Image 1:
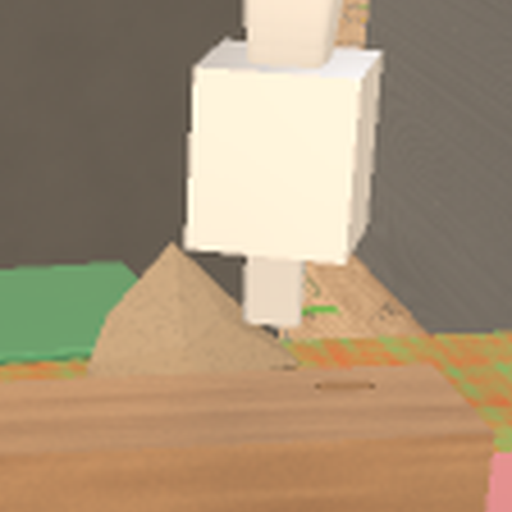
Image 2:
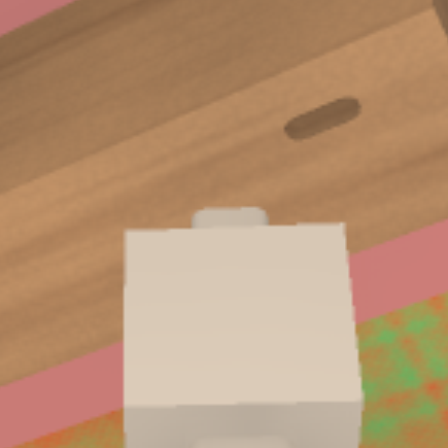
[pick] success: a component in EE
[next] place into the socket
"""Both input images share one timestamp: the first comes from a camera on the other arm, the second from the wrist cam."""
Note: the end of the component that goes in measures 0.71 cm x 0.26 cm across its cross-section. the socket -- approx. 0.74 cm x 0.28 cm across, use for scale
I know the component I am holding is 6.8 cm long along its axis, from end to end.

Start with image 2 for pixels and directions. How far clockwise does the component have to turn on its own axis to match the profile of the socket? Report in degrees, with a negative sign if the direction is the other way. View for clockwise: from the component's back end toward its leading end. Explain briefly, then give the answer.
Across its leading end, its midline runs from x=191, y=219 to x=267, y=217
Matched to the socket, that would run from x=195, y=232 to x=264, y=204
So it's rolled about 25° clockwise
Answer: -25
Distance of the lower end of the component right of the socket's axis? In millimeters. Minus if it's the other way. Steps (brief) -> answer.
Leading end at x=229, y=218, socket at x=322, y=119
Gap along the axis ≈ 8.6 mm
Pushed straight in, it lands at x=226, y=159
Its miss has a component of 98.5 px left
Scale that way ≈ 10.71 px/mm
Offset = 98.5 / 10.71 = 9.2 mm
Answer: -9.2
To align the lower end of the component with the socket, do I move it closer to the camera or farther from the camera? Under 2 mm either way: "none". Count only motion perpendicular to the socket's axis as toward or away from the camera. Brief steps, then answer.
Image 2: leading end at x=229, y=218, socket at x=322, y=119
Image 1: leading end at x=271, y=322, socket at x=345, y=386
Let g be the gap along the axis, d the offset away from image 2's camera, and s the offset to the right in image 2
s ≈ -9.2 mm
In image 2 it looks 7.7 mm out along the axis: 0.61 g + 0.79 d + 0.04 s = 7.7
In image 1 it looks 7.0 mm out along the axis: 0.94 g - 0.35 d - 0.02 s = 7.0
Solving: g = 8.6 mm, d = 3.6 mm
Answer: Closer
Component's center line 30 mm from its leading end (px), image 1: x=289, y=68
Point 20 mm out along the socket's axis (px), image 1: x=359, y=226
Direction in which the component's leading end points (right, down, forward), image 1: [-0.01, 0.89, 0.46]
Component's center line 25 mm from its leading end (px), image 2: x=238, y=415
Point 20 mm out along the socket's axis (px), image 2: x=337, y=263
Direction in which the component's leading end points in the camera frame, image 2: [0.05, -0.78, 0.63]
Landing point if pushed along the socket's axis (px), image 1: x=266, y=389
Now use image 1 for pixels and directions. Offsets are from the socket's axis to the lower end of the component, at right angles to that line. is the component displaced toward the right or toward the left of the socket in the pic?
toward the left
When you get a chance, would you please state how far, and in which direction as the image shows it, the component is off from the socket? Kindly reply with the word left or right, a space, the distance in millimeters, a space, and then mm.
left 9.4 mm
